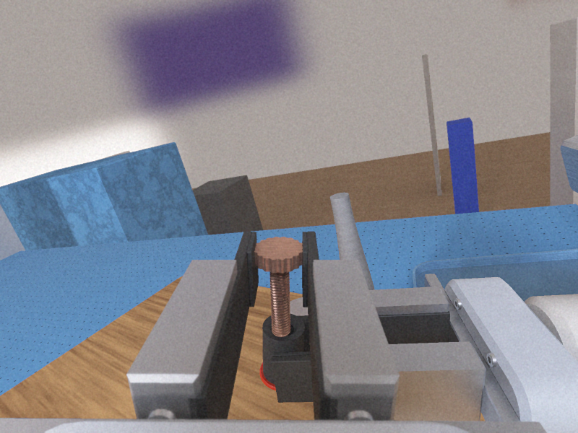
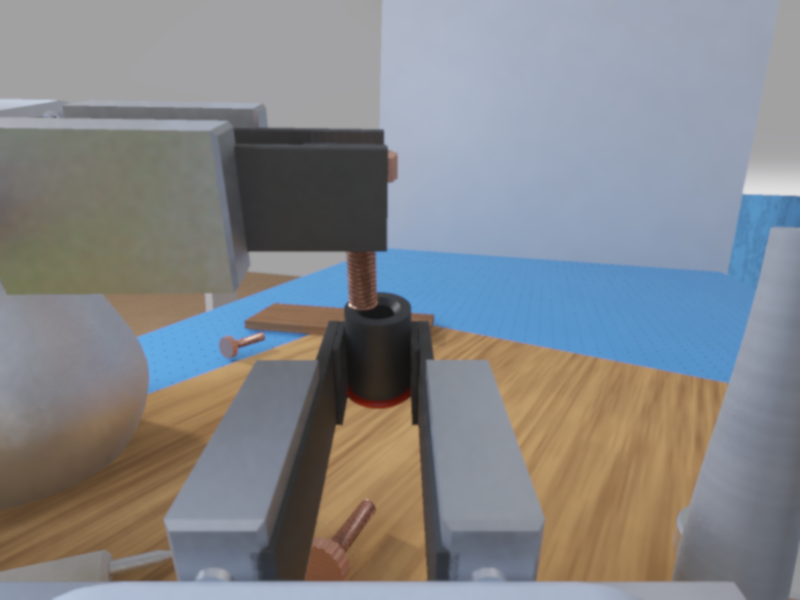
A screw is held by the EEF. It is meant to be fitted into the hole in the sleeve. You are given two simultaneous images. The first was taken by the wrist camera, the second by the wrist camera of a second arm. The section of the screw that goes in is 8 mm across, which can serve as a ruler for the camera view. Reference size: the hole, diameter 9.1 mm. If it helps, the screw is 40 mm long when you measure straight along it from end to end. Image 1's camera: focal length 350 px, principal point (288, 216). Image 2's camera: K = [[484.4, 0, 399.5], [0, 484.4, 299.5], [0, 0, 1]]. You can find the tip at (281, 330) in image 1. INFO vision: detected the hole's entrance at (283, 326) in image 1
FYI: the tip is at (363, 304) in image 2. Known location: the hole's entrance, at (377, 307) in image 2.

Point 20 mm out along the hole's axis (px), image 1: (284, 287)
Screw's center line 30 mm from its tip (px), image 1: (279, 269)
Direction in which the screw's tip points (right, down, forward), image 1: [0.01, 0.93, 0.38]
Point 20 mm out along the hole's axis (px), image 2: (376, 238)
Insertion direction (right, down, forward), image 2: [0.00, 0.88, 0.48]
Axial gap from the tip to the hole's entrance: 0.8 mm
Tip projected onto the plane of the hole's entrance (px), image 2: (363, 306)
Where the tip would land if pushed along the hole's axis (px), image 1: (281, 332)
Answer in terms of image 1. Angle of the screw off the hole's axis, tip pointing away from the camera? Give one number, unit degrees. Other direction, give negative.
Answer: 0
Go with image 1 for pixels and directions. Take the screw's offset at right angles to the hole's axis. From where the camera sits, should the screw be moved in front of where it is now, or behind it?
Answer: behind
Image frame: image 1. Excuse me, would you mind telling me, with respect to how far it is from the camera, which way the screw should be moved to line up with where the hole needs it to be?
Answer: Farther from the camera
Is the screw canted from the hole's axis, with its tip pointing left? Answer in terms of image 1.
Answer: No
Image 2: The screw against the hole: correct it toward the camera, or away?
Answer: toward the camera
